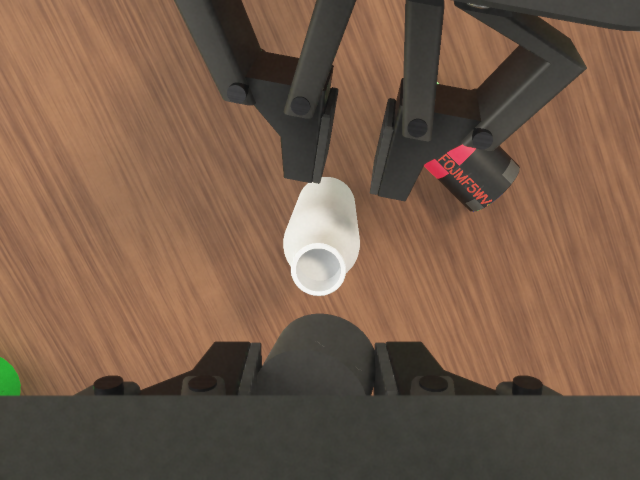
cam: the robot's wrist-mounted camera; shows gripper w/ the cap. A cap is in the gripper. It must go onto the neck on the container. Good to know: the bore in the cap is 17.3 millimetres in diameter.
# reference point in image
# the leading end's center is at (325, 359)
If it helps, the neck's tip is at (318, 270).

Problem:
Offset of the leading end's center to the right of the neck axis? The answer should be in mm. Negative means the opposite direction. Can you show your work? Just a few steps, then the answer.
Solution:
Leading end at (325, 359), neck at (318, 270)
Gap along the axis ≈ 42.2 mm
Pushed straight on, it lands at (329, 289)
Its miss has a component of 12.8 px right
Scale that way ≈ 3.6 px/mm
Offset = 12.8 / 3.6 = 3.6 mm
Answer: 3.6
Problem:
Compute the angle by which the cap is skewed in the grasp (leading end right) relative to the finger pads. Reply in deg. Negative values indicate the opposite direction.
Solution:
13
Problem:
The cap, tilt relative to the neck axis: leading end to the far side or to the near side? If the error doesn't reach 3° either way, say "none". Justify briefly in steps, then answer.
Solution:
Leading end at (325, 359)
10 mm back along its center line: (314, 387)
If it were straight, that would be at (324, 384)
The difference has a component of 4.8 px to the far side
At about 4.75 px/mm, that's 4.8 / 4.75 = 1.0 mm
Its tail end leans asin(1.0 / 10) = 6° that way, so its leading end points to the near side
Answer: near side
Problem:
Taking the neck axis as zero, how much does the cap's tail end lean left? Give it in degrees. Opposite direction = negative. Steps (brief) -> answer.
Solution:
Leading end at (325, 359)
10 mm back along its center line: (314, 387)
If it were straight, that would be at (324, 384)
The difference has a component of 9.2 px left
At about 5.27 px/mm, that's 9.2 / 5.27 = 1.7 mm
Its tail end leans asin(1.7 / 10) = 10° that way, so its leading end points right
Answer: 10
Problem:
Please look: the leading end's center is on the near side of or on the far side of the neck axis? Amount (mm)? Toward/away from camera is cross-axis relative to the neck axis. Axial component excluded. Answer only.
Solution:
far side, 5.5 mm
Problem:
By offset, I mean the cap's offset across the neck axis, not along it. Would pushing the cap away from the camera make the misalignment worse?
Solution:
Yes
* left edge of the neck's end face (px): (290, 267)
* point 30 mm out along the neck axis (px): (313, 311)
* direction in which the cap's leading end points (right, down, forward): [0.22, -0.32, 0.92]
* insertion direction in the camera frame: [0.04, -0.25, 0.97]
